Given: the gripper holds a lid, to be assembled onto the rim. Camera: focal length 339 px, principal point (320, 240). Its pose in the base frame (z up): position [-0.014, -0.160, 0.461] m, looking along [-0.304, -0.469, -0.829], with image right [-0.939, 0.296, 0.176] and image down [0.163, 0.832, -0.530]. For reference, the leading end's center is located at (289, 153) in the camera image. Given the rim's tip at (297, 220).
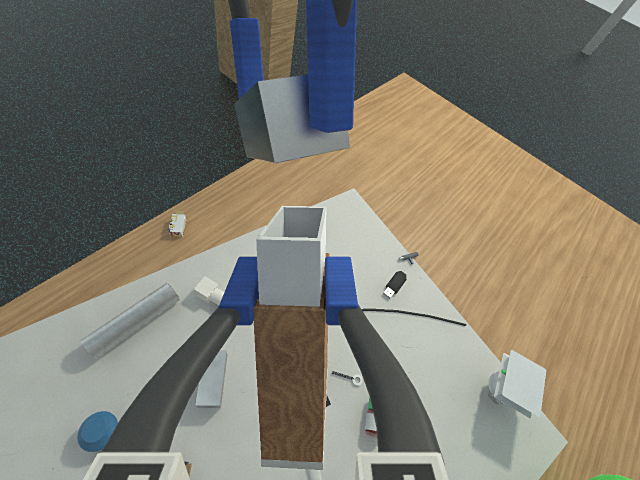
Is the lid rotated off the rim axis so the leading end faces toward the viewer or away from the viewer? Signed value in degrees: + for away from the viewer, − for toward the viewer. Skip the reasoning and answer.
+1

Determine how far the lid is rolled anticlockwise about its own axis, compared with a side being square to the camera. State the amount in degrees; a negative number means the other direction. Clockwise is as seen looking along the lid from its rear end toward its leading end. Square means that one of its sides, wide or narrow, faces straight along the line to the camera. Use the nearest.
+15

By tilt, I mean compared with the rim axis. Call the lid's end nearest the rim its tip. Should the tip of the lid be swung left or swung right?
It should be swung left.

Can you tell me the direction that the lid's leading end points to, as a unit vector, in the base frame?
[-0.10, 0.67, -0.73]

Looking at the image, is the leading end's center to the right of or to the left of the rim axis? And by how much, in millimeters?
left, 2.9 mm

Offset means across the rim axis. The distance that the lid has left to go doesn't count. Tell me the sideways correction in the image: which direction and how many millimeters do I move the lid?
Right, 2.9 mm

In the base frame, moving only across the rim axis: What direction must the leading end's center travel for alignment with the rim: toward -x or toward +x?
-x

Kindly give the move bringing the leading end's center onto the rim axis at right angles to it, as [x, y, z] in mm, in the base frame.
[-2.9, 0.3, 0.0]

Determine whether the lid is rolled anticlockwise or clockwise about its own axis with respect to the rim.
anticlockwise

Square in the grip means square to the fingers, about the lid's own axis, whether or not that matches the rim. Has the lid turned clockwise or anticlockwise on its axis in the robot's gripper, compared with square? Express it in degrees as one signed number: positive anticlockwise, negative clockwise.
-7
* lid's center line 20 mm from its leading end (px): (278, 96)
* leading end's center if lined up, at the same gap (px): (297, 153)
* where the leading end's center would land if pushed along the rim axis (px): (290, 220)
